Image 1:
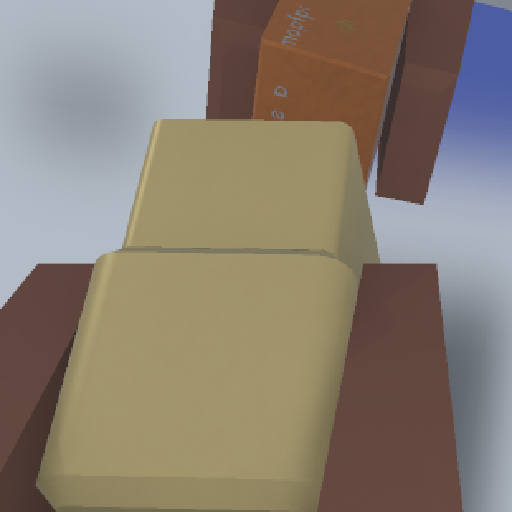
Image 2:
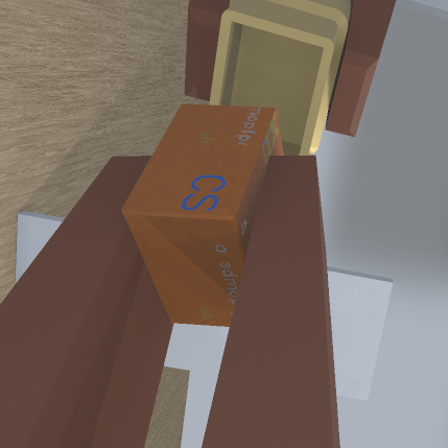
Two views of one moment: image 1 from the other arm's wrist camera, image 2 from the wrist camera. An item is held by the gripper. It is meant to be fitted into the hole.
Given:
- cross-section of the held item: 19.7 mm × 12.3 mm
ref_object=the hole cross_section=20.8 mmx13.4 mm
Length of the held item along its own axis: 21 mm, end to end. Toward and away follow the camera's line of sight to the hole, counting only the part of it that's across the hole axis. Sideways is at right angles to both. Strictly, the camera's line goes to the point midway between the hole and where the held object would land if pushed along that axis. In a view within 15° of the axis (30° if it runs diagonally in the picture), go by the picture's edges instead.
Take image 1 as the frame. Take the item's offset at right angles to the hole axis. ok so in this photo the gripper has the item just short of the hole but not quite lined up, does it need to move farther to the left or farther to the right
farther to the left
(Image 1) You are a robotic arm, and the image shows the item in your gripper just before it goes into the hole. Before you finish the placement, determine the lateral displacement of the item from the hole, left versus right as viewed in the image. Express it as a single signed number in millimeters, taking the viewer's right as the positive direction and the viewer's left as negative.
+1.8 mm
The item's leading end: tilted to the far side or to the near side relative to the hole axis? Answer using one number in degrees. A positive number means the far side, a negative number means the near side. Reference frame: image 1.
-14.5
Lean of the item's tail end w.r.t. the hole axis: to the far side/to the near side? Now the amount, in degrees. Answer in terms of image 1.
far side, 14.5 degrees
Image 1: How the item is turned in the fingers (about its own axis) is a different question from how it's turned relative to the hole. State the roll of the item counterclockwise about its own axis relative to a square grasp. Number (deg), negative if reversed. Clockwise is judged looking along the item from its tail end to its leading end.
0.5
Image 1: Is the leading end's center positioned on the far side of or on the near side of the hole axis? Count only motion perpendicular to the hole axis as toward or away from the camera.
far side
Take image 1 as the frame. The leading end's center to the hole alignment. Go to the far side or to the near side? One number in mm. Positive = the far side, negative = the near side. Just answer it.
-4.7
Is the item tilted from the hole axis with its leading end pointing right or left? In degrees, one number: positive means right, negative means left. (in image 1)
-6.3
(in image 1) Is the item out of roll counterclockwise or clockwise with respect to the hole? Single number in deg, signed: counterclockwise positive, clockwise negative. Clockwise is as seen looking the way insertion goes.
16.0
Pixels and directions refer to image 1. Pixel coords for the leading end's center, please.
(311, 145)
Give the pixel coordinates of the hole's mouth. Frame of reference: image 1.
(281, 213)
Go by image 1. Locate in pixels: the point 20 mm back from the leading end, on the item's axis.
(344, 49)
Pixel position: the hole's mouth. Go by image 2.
(265, 102)
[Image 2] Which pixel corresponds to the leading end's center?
(243, 165)
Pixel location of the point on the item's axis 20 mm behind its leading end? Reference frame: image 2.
(200, 272)
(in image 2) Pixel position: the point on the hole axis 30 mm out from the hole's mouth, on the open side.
(225, 189)
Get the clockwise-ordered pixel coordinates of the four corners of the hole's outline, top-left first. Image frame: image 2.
(231, 21), (323, 47), (295, 173), (211, 152)
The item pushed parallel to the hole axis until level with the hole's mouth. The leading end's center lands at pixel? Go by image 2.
(257, 131)
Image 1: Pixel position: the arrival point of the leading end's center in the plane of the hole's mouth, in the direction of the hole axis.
(295, 246)
